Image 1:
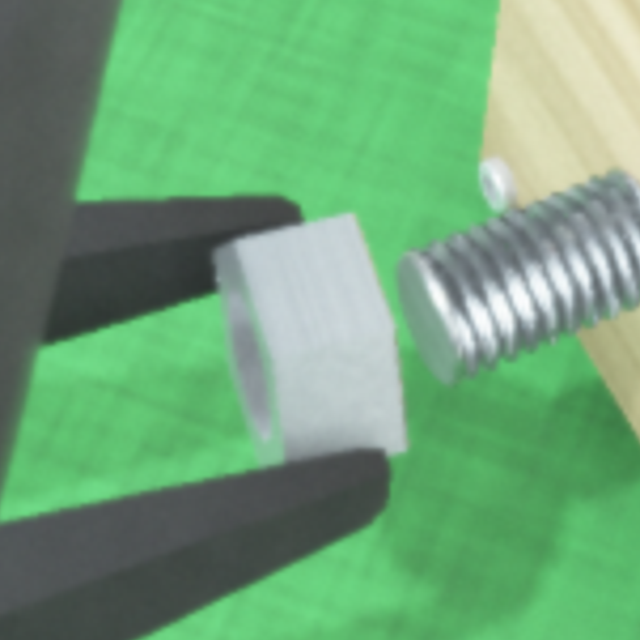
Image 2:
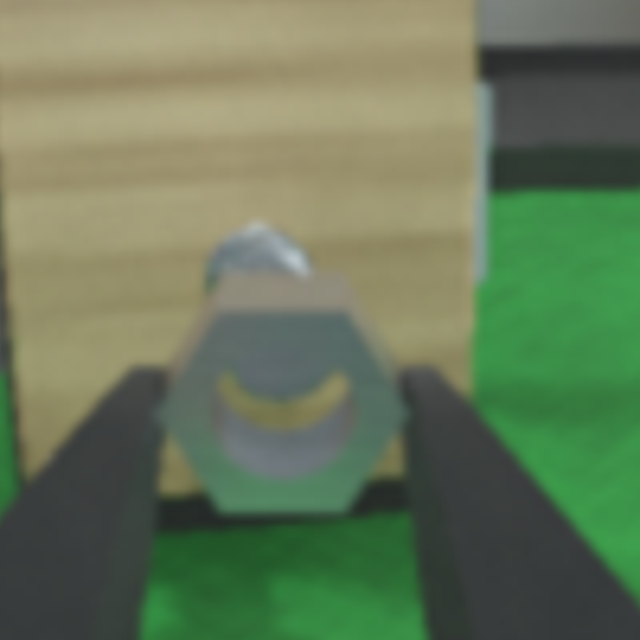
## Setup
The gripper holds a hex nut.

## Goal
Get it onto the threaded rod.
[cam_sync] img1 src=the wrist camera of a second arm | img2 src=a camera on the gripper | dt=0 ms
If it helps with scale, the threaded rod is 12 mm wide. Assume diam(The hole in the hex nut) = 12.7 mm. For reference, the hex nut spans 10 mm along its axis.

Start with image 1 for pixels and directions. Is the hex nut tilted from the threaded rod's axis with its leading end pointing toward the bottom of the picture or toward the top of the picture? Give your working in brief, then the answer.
Leading end at (368, 332)
10 mm back along its center line: (251, 362)
If it were straight, that would be at (257, 377)
The difference has a component of 16.8 px toward the top of the picture
At about 12.55 px/mm, that's 16.8 / 12.55 = 1.3 mm
Its back end leans asin(1.3 / 10) = 7° that way, so its leading end points toward the bottom of the picture
Answer: Down
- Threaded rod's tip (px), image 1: (424, 320)
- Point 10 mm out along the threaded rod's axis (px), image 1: (315, 365)
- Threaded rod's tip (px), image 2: (285, 349)
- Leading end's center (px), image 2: (282, 369)
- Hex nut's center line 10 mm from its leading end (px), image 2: (283, 413)
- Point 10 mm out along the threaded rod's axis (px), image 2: (301, 390)
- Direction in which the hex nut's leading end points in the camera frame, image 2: [0.02, -0.36, 0.93]
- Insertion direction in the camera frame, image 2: [-0.13, -0.36, 0.92]
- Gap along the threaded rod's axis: 4.7 mm
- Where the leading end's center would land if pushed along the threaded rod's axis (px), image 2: (275, 350)
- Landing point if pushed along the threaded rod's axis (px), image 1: (419, 312)
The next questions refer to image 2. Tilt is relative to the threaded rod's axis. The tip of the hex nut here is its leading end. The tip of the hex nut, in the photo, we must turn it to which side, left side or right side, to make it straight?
left
